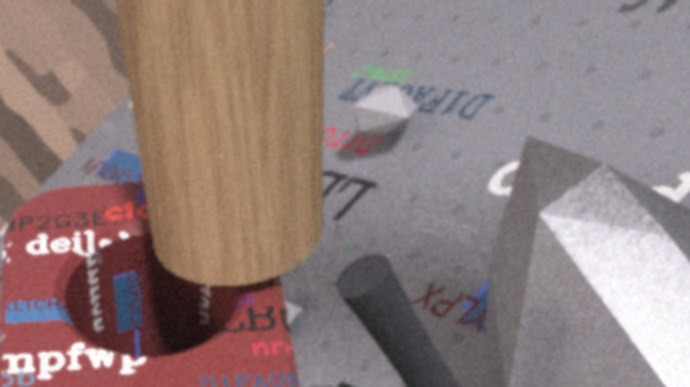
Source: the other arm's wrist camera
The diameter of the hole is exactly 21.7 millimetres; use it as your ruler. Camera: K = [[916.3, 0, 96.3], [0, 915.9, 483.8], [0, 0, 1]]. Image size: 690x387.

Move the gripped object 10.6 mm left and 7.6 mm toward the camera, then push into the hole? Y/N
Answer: No. Swing the gripped object's tail end 6.2° right and 5.3° toward the camera, pivoting on its tip. Then make that move, and push it straight in.
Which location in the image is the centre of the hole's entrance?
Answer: (150, 285)
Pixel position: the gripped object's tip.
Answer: (236, 232)
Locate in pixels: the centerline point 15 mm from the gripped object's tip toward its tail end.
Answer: (228, 120)
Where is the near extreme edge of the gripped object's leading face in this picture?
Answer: (237, 285)
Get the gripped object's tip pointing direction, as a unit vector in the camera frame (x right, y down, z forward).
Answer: [0.18, 0.63, 0.75]
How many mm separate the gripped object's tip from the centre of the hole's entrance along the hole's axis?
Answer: 1.6 mm
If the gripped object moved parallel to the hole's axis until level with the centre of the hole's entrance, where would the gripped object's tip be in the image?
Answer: (236, 242)
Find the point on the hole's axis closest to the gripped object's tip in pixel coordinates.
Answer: (150, 275)
